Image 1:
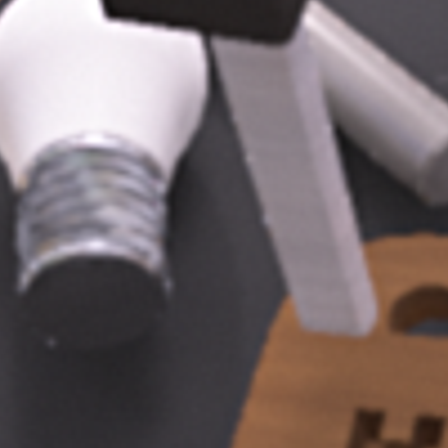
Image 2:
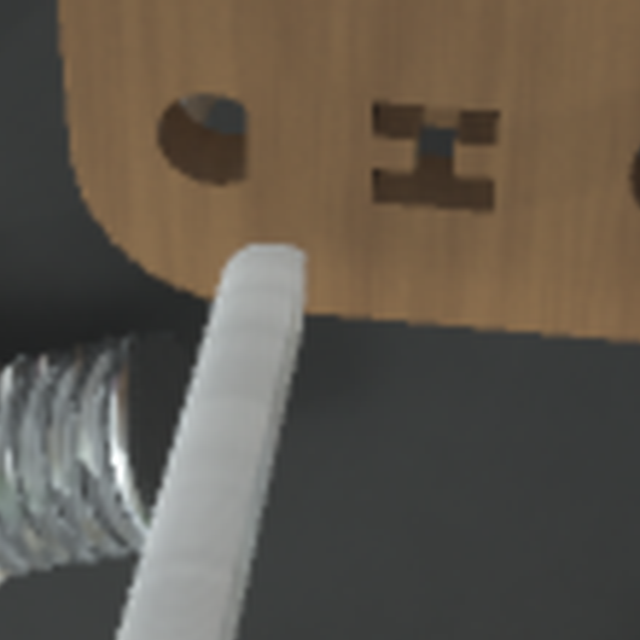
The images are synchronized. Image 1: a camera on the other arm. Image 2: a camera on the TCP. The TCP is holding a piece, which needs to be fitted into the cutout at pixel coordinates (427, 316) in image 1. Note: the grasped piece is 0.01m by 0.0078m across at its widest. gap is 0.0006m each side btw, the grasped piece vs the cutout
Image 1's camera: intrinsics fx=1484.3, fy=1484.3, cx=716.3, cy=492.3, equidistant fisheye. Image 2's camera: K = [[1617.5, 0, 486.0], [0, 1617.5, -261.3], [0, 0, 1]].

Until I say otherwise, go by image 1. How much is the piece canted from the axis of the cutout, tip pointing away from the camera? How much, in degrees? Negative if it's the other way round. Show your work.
If it were straight, the piece would be seen about 40° from end-on
It's seen about 38° from end-on
Its tail end leans 40 - 38 = 2° toward the camera, so its tip points away from the camera
Final answer: 2
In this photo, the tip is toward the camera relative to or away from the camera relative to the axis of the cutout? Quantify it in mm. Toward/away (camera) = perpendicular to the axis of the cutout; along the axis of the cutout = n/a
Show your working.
Image 1: tip at (339, 316), cutout at (427, 316)
Image 2: tip at (275, 281), cutout at (212, 140)
Let g be the gap along the axis, d the offset away from image 1's camera, and s the offset to the right in image 1
s ≈ -11.3 mm
In image 1 it looks 2.5 mm out along the axis: 0.63 g + 0.78 d + 0.03 s = 2.5
In image 2 it looks 10.2 mm across the axis (right is positive): -0.74 d - 0.68 s = 10.2
Solving: g = 8.7 mm, d = -3.4 mm
Final answer: toward, 3.4 mm
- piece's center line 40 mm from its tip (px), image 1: (276, 98)
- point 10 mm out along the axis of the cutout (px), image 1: (417, 269)
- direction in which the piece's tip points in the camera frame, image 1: [-0.03, 0.49, 0.87]
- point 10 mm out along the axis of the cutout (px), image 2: (187, 208)
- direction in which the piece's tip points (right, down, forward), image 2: [0.06, -0.41, 0.91]
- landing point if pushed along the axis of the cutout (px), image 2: (292, 217)
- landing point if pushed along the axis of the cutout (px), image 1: (351, 357)
